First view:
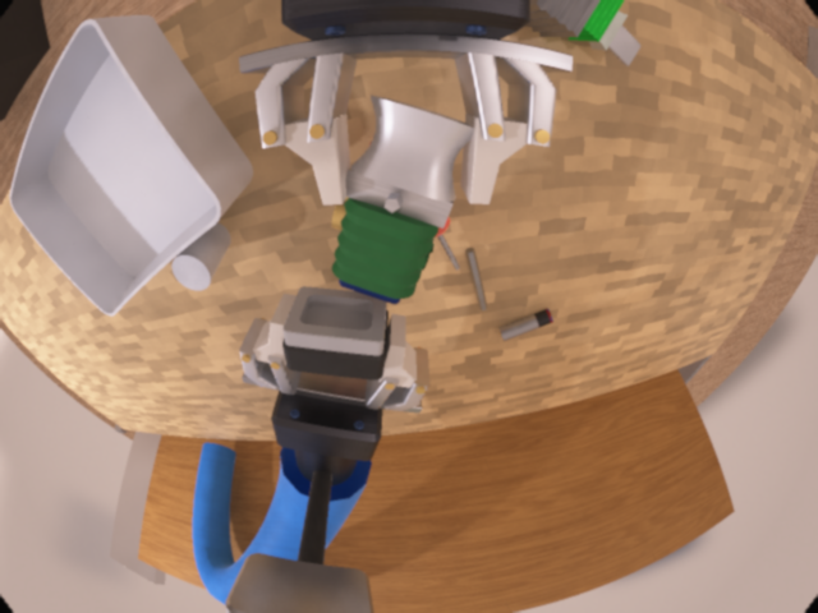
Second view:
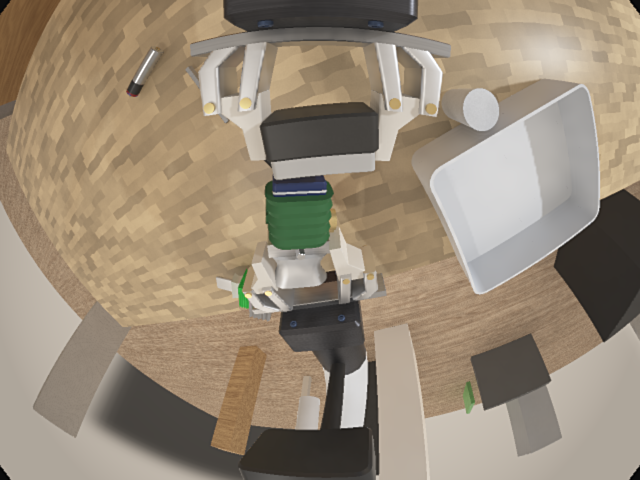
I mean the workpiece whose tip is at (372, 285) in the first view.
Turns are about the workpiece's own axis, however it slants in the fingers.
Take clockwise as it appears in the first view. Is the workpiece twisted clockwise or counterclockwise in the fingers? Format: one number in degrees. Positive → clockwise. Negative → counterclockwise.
+9.7
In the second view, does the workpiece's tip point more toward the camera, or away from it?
Toward
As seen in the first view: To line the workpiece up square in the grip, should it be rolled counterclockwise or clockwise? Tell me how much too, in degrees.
Counterclockwise, 9.7 deg
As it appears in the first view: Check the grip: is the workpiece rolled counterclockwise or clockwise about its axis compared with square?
Clockwise
